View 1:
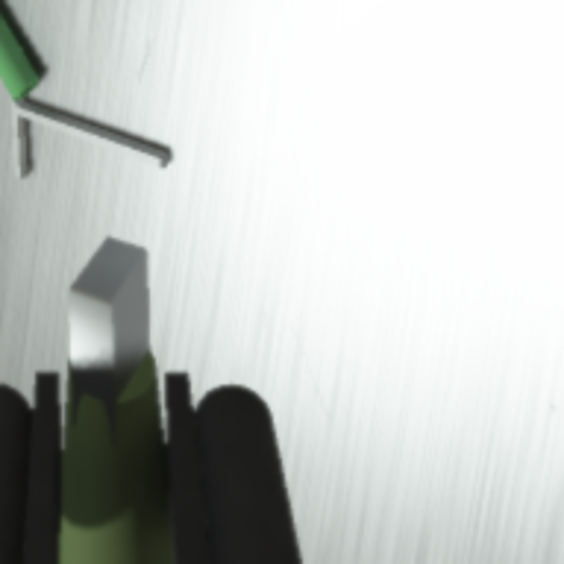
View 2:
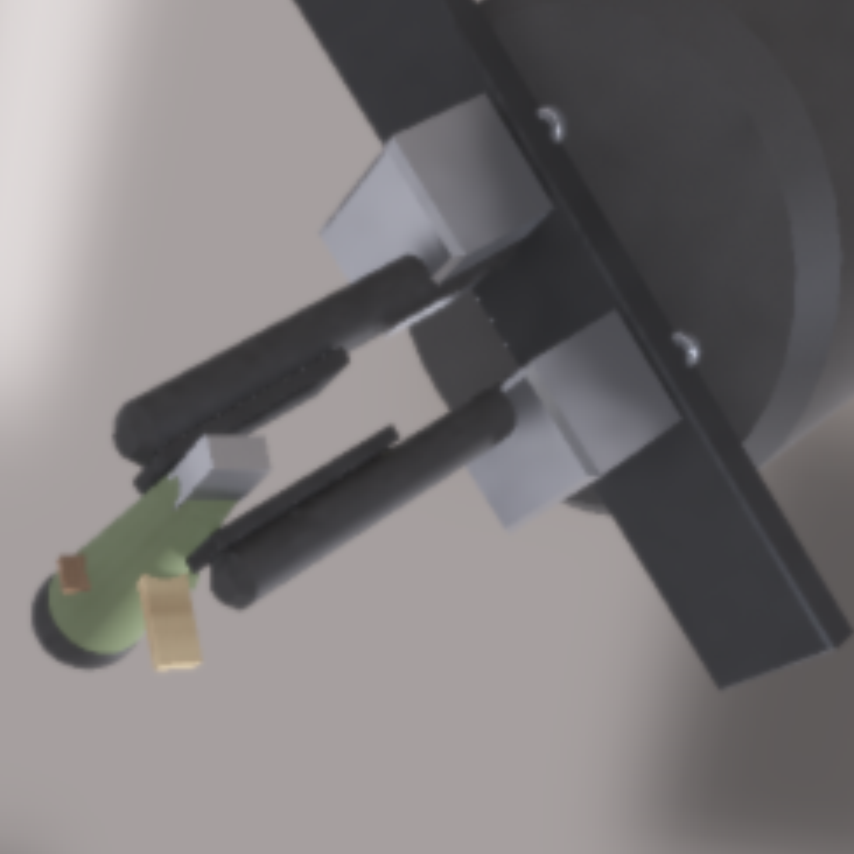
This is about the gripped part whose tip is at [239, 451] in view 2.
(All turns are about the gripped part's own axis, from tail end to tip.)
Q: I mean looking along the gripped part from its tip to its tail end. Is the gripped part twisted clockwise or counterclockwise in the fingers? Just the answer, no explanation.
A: clockwise
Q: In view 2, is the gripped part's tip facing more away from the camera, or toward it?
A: toward
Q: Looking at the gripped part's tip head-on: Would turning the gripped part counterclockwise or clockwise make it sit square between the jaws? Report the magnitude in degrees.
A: 26.3° counterclockwise
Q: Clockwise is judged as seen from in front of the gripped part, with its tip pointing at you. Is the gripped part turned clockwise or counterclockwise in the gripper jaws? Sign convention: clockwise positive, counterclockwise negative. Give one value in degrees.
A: 26.3
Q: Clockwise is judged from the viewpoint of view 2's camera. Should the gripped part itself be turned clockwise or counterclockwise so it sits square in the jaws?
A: counterclockwise
